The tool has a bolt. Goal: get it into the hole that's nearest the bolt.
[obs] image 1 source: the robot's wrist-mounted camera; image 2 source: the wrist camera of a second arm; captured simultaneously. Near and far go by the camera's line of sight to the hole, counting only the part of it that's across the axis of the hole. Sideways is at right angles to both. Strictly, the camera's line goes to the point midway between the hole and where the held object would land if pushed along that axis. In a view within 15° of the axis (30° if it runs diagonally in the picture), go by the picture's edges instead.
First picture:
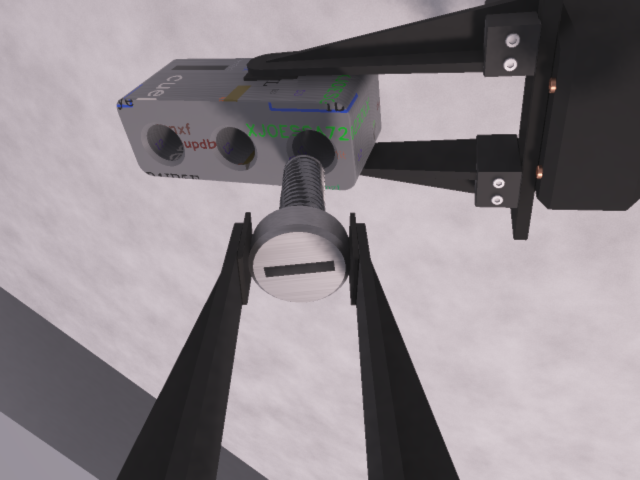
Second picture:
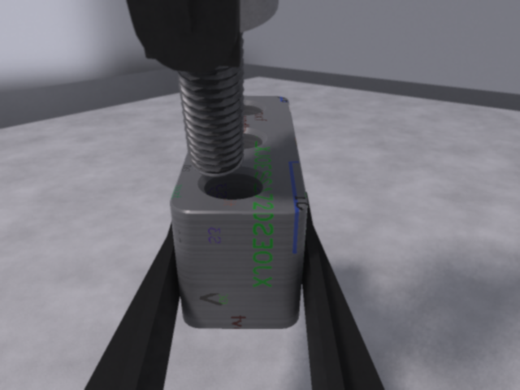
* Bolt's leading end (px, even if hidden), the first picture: (304, 172)
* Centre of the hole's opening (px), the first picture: (311, 152)
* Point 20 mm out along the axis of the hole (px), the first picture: (293, 181)
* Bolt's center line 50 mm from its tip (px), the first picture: (300, 255)
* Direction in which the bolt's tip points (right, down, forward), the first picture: [0.00, -0.61, 0.79]
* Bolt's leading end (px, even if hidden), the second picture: (216, 158)
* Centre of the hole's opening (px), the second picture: (233, 181)
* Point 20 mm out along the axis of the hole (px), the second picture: (231, 116)
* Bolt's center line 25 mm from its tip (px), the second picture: (211, 84)
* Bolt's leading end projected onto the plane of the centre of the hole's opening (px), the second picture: (217, 179)
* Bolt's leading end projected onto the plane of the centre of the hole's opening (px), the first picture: (309, 163)
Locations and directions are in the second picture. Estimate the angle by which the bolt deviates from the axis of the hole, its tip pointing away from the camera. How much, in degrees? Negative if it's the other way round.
19
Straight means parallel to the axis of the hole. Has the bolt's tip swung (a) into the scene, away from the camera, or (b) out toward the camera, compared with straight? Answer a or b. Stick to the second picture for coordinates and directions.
a
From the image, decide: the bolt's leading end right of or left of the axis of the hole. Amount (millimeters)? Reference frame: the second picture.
Left, 4.6 mm
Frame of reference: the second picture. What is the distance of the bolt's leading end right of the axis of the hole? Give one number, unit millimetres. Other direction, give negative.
-4.6
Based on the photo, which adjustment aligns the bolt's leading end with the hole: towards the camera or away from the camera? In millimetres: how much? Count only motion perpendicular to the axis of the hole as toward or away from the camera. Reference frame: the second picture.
Towards, 2.0 mm
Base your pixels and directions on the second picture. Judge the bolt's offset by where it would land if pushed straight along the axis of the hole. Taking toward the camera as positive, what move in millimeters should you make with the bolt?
2.0 mm
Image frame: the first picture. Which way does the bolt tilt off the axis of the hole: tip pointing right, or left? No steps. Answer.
Left
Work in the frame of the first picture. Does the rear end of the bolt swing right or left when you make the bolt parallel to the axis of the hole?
Left
